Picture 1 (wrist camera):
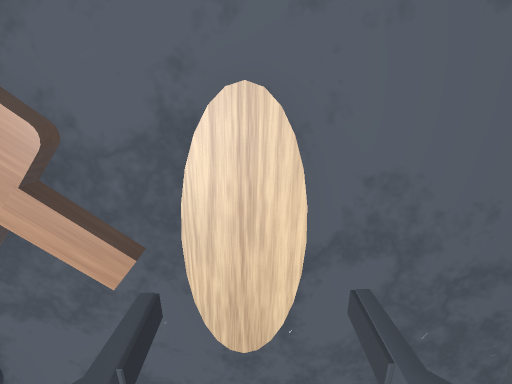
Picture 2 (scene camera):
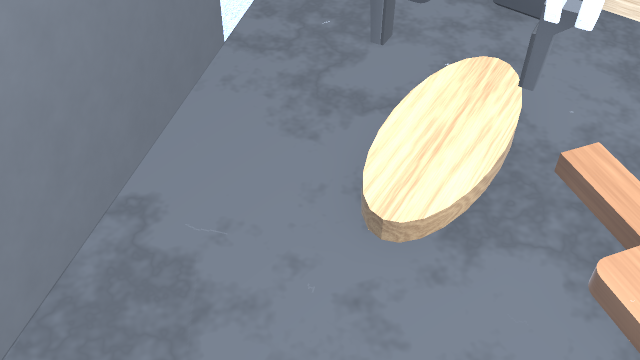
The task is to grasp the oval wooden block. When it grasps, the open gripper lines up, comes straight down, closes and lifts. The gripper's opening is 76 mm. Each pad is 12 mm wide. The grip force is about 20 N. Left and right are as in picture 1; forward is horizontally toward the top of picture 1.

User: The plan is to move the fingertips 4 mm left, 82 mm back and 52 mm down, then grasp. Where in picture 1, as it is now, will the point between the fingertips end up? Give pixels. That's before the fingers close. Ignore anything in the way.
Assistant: (248, 343)

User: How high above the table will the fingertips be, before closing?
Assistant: 6 mm

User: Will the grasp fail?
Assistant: Yes

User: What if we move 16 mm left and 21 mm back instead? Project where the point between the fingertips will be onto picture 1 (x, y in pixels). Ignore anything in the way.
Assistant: (219, 342)

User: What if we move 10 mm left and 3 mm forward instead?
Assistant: (229, 297)
